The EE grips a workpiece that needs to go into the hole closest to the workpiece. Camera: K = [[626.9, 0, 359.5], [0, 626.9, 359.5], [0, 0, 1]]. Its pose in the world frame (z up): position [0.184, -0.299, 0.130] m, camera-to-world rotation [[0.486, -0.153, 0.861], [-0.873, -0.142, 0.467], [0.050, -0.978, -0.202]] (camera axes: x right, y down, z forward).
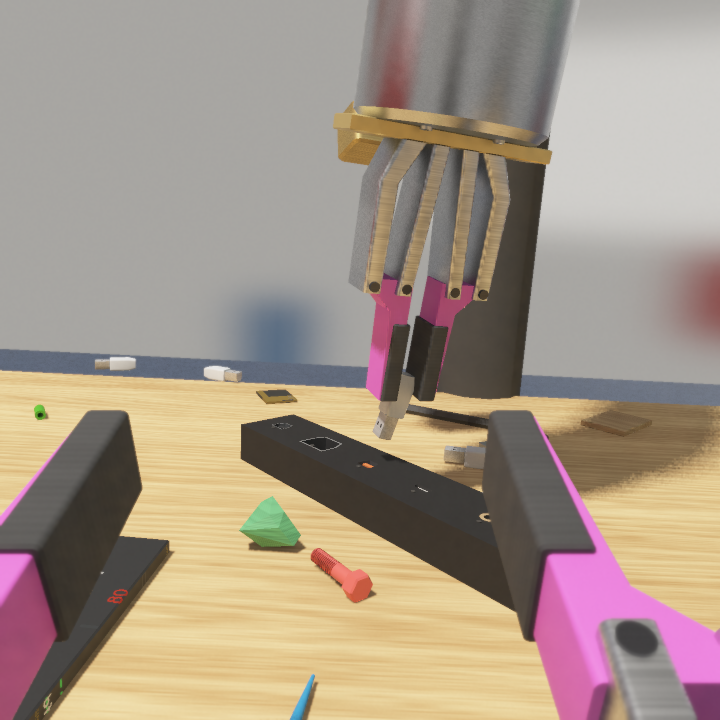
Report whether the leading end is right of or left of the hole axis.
right

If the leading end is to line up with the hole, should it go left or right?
left

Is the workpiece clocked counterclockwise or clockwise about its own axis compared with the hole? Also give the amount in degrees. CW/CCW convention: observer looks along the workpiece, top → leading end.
Can't tell exactly from this view: probably between 23.0 degrees clockwise and 6.0 degrees counterclockwise. I'd look again from closer, or from another side.

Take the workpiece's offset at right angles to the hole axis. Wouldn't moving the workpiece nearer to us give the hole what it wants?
Yes

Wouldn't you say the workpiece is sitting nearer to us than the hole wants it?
No

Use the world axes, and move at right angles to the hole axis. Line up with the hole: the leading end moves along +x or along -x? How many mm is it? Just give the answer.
-x, 7 mm

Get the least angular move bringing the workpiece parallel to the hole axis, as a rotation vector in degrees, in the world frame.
[-14, -9, 0]

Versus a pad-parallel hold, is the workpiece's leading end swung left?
yes

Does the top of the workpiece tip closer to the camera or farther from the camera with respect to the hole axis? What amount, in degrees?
farther, 2.2 degrees

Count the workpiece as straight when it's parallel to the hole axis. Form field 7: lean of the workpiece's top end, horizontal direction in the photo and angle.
Right, 16.6°

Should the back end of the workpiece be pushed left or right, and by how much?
Left, 16.6°

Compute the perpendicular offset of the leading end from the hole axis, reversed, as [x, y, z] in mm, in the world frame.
[-7.1, 2.7, 0.0]

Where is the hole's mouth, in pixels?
[368, 463]

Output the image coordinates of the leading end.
[381, 436]

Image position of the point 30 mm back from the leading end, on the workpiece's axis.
[403, 379]

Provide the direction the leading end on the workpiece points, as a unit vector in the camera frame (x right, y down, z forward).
[-0.33, 0.93, 0.17]

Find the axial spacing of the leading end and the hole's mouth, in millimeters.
12 mm

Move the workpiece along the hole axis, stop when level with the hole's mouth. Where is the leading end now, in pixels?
[380, 460]

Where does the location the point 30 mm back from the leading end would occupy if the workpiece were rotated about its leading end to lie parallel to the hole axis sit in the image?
[385, 376]
